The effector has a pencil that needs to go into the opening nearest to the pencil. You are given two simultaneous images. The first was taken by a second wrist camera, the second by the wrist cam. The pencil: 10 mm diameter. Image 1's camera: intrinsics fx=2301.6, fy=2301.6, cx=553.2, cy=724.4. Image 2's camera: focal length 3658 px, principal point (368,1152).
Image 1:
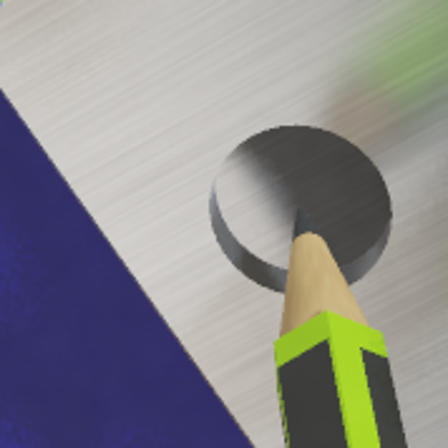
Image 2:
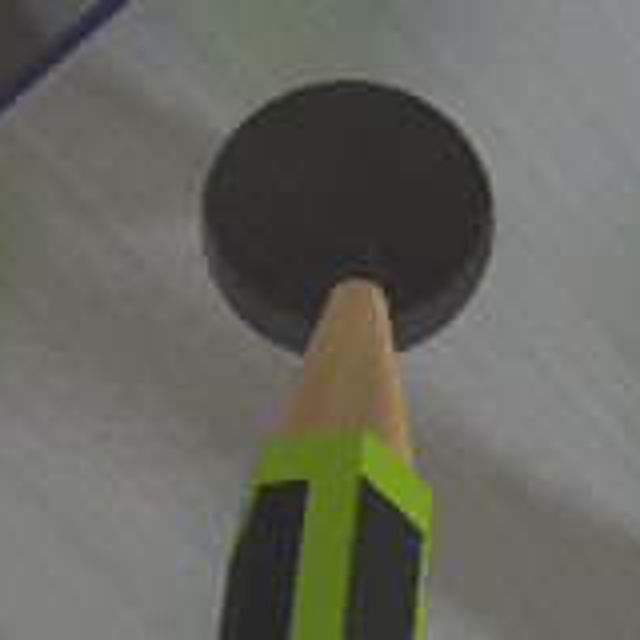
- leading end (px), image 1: (302,213)
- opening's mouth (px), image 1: (300,212)
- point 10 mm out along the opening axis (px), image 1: (292,261)
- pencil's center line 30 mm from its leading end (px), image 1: (338,409)
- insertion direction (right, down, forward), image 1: [-0.02, -0.59, 0.81]
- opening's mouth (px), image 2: (347,224)
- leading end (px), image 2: (364,242)
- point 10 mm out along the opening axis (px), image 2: (349,298)
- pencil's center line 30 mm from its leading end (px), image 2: (324,583)
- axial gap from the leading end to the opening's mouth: 0.21 cm
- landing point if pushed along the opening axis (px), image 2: (364,227)
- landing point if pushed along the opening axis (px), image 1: (303,203)
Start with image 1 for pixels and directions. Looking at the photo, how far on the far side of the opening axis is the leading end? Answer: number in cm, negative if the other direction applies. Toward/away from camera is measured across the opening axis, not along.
-0.09
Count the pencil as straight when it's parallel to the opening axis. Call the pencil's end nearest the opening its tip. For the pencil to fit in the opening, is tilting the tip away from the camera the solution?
Yes
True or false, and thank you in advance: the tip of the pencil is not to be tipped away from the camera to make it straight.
False
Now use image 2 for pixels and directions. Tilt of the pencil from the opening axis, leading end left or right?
right
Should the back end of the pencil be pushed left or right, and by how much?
Right, 5°
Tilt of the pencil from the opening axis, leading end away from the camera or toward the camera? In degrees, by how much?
toward, 10 degrees
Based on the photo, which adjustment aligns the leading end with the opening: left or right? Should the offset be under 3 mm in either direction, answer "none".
none
